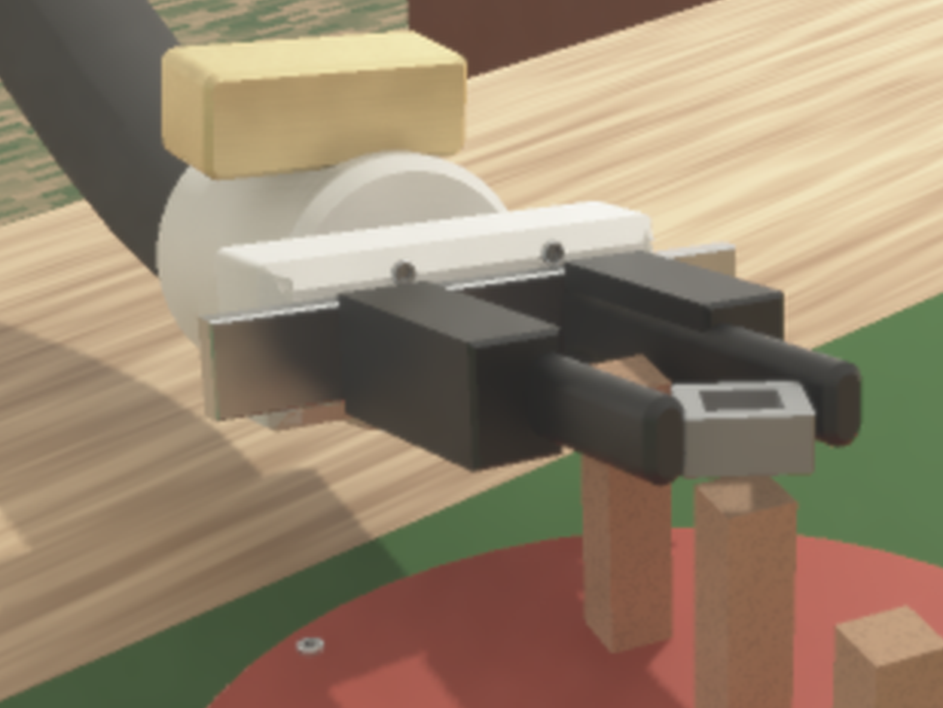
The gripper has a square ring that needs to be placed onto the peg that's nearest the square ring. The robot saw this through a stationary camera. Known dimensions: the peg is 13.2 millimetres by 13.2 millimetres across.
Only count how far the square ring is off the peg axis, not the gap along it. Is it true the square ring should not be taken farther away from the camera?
Yes

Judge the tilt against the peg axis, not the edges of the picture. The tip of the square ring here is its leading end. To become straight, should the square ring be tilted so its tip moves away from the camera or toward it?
It should be tilted so its tip moves away from the camera.
